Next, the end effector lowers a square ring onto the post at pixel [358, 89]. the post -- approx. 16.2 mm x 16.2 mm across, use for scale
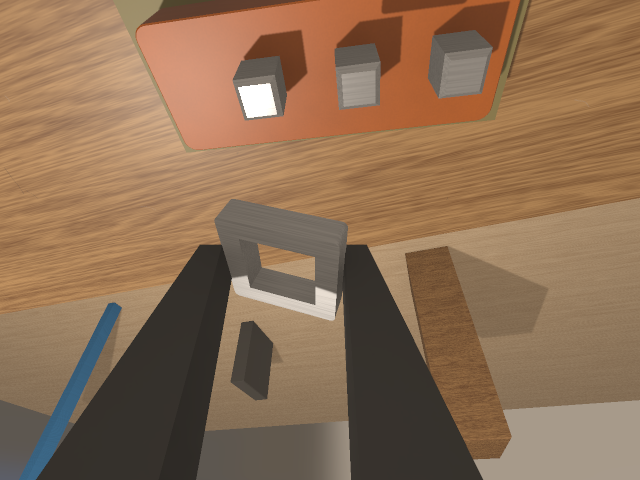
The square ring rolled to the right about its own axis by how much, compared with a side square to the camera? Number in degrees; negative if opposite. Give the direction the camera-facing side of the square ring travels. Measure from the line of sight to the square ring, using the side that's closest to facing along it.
-21
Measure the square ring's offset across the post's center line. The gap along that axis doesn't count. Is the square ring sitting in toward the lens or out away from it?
out
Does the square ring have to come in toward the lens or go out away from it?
in
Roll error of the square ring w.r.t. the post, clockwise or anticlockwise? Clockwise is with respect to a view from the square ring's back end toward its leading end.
Clockwise
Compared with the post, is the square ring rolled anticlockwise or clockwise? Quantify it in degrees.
Clockwise, 7°
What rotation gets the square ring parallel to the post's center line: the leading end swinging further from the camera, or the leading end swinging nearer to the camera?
Nearer
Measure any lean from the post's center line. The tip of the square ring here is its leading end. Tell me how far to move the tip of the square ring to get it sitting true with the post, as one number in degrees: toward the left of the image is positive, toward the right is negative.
17°
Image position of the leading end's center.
(290, 252)
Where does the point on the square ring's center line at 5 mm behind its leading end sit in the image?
(282, 267)
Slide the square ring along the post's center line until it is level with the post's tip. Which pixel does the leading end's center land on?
(303, 107)
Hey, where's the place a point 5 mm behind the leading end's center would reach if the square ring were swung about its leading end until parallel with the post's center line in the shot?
(288, 269)
